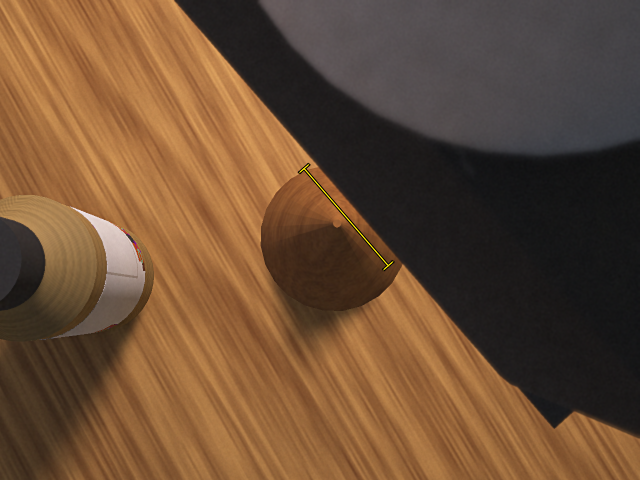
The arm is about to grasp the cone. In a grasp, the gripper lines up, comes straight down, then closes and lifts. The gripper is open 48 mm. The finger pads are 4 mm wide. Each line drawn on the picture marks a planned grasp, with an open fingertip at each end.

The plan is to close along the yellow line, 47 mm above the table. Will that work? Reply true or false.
false
